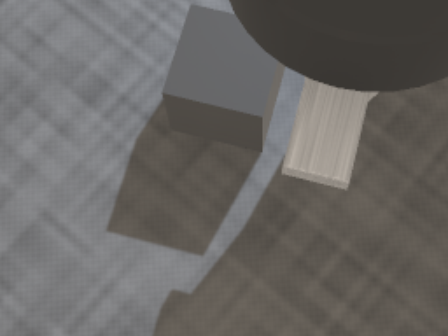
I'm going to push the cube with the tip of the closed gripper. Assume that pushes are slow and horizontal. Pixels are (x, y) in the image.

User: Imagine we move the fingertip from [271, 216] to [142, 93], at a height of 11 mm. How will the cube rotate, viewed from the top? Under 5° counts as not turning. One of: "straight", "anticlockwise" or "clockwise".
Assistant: clockwise
